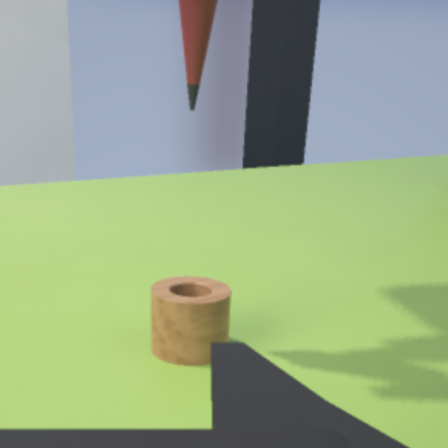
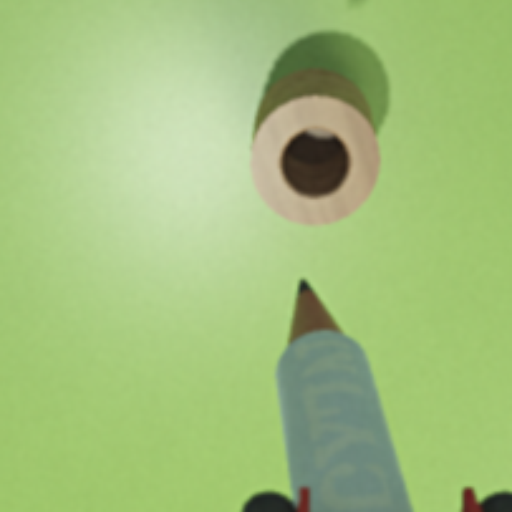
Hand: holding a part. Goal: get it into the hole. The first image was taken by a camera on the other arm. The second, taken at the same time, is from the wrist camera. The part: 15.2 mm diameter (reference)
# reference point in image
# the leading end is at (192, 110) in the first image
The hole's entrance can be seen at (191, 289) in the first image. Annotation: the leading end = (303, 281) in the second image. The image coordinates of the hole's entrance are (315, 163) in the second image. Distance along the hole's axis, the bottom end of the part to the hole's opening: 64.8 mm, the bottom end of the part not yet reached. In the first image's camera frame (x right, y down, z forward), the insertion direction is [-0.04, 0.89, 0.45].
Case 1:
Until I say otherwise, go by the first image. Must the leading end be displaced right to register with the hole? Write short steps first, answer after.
Leading end at (192, 110), hole at (191, 289)
Gap along the axis ≈ 64.8 mm
Pushed straight in, it lands at (187, 286)
Its miss has a component of 4.1 px left
Scale that way ≈ 2.56 px/mm
Offset = 4.1 / 2.56 = 1.6 mm
Final answer: yes
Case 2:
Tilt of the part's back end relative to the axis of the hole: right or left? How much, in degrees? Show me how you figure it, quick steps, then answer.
Leading end at (192, 110)
30 mm back along its center line: (197, 12)
If it were straight, that would be at (194, 12)
The difference has a component of 2.4 px right
At about 3.06 px/mm, that's 2.4 / 3.06 = 0.8 mm
Its back end leans asin(0.8 / 30) = 2° that way, so its leading end points left
Final answer: right, 2°
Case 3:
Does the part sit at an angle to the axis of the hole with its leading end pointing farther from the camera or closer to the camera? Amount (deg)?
farther, 5°
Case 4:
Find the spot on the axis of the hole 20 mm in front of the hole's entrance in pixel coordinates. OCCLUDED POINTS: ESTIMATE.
(192, 238)
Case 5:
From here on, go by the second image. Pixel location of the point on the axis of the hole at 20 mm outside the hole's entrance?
(316, 193)
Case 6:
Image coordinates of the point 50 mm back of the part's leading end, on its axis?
(334, 425)
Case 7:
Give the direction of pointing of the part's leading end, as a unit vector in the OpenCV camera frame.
[-0.07, -0.58, 0.81]
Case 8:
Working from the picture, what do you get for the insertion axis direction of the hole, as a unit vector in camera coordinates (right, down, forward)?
[0.01, -0.59, 0.81]
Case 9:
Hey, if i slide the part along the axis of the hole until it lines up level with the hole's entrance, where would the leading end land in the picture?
(300, 166)
